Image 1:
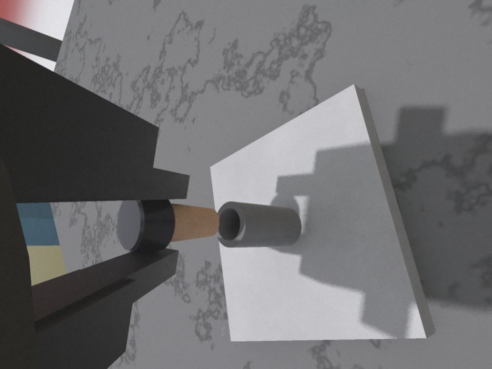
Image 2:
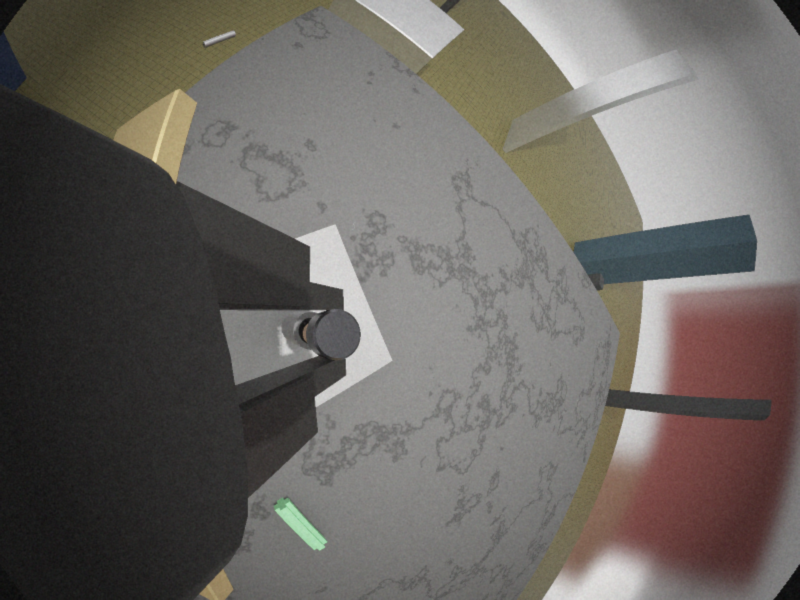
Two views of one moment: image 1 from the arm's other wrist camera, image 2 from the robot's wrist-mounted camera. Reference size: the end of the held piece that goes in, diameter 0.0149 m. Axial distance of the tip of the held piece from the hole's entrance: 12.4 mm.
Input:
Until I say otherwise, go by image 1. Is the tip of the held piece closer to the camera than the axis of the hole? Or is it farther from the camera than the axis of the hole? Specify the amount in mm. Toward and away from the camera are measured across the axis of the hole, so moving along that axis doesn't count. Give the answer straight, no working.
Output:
Closer, 2.1 mm
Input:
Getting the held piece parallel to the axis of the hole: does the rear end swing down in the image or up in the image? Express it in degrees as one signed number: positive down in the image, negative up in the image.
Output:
-2
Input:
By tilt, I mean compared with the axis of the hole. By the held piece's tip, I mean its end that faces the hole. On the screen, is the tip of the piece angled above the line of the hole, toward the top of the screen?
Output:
Yes
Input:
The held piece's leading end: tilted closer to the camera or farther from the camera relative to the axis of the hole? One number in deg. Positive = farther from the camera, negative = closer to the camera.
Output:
-1
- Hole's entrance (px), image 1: [228, 224]
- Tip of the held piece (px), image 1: [210, 222]
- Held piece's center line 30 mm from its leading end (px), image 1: [146, 222]
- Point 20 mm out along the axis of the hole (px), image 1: [193, 222]
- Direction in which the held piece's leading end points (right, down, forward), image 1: [0.72, 0.07, 0.69]
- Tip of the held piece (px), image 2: [314, 333]
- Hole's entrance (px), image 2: [311, 330]
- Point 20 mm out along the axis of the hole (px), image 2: [321, 332]
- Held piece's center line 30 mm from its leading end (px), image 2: [332, 334]
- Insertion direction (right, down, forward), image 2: [-0.53, 0.05, 0.85]
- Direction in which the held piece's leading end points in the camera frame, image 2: [-0.53, 0.09, 0.84]
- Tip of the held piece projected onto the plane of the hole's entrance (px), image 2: [308, 332]
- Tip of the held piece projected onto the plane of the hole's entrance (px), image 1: [231, 223]
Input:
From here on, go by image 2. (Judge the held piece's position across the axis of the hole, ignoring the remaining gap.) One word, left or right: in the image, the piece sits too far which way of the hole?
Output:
left
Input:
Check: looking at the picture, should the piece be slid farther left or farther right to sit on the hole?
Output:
Farther right
